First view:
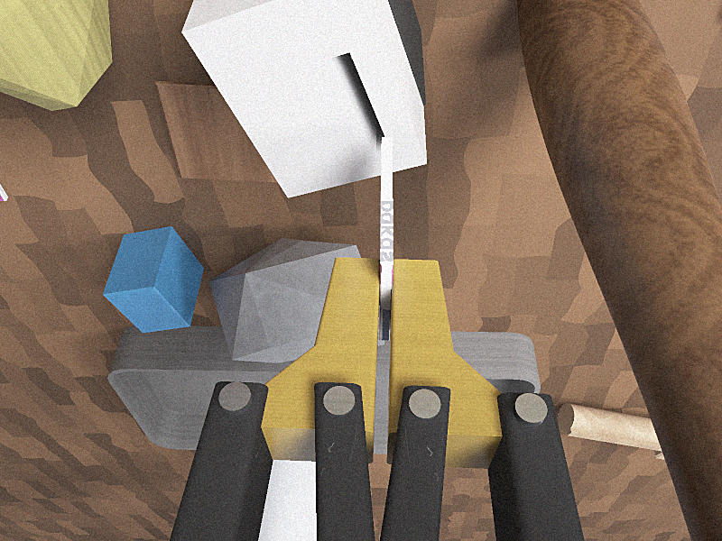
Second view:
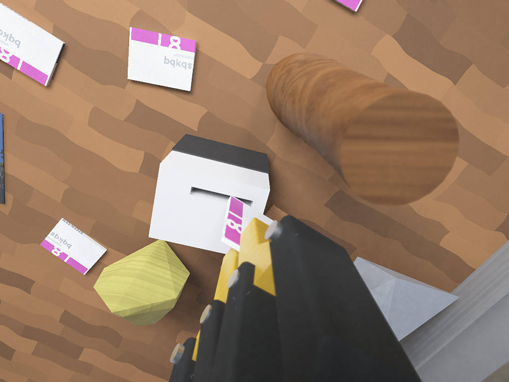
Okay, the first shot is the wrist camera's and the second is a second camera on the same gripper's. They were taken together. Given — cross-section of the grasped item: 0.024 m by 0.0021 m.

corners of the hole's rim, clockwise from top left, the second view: (191, 186), (253, 200), (250, 208), (189, 194)
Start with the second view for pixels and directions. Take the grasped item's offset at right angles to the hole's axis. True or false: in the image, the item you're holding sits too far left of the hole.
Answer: False
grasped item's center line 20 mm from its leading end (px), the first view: (385, 254)
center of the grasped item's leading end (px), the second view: (255, 212)
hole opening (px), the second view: (221, 197)
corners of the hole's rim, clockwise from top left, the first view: (331, 57), (349, 52), (391, 152), (376, 156)
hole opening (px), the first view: (364, 108)
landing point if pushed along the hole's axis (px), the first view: (385, 160)
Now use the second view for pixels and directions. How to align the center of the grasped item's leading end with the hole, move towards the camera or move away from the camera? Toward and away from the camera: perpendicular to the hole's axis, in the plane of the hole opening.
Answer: towards
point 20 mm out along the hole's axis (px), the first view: (361, 178)
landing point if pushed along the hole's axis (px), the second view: (255, 206)
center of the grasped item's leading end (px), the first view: (385, 181)
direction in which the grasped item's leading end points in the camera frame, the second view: [0.00, -0.37, 0.93]
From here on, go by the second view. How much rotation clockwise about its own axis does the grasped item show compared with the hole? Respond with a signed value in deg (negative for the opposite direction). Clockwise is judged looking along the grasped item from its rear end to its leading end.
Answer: 19
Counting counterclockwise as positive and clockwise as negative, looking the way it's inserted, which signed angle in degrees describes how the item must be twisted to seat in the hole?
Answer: 19°
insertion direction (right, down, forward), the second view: [0.00, -0.37, 0.93]
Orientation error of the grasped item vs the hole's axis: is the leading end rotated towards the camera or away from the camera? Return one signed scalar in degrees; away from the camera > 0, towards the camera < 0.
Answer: 0
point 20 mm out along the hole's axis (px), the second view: (216, 219)
